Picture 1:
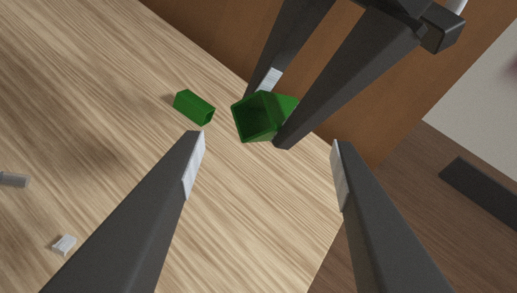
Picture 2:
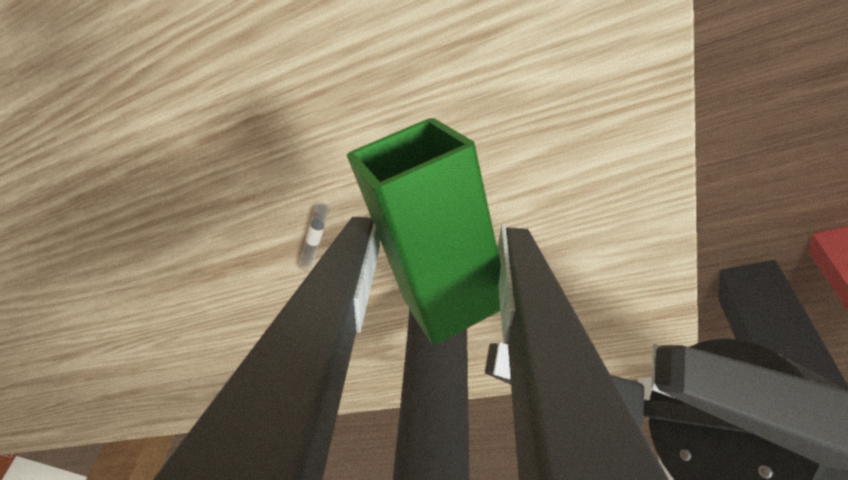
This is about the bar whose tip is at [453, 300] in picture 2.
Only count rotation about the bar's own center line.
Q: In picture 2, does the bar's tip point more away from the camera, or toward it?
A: Away

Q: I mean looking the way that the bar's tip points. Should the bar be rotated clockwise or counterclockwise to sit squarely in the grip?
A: Clockwise

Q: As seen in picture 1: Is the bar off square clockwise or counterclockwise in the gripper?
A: Clockwise
